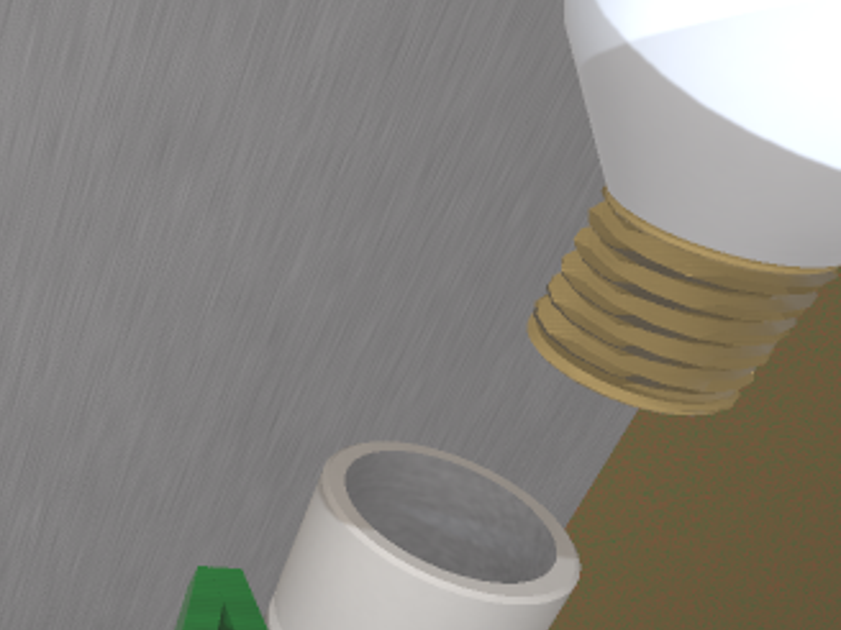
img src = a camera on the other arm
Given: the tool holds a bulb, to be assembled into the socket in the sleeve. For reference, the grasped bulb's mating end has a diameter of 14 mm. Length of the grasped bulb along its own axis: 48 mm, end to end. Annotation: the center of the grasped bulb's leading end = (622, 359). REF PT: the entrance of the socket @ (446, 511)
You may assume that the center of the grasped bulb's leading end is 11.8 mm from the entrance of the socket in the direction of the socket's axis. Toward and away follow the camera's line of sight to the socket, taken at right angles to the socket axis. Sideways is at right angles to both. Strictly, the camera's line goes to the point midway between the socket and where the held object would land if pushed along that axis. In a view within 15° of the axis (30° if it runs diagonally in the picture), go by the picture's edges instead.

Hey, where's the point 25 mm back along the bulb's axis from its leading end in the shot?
(823, 67)
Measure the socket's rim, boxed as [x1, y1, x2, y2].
[344, 450, 556, 583]
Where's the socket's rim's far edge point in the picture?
(470, 469)
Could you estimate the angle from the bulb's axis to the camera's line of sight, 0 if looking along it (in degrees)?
61.4 degrees
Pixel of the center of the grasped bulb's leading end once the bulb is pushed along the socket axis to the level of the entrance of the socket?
(560, 471)
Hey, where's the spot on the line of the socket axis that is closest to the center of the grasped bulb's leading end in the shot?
(503, 395)
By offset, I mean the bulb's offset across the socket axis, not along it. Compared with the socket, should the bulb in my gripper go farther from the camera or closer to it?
It should go closer to the camera.
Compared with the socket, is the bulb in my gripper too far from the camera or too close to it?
It's too far from the camera.
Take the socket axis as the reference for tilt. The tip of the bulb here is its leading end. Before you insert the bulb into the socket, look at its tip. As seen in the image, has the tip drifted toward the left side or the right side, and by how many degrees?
The left side, 3.5 degrees
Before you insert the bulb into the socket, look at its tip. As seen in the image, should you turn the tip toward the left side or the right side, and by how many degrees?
The right side, 3.5 degrees
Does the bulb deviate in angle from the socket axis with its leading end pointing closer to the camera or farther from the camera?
farther
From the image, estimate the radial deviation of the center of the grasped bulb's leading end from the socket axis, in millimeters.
14.2 mm
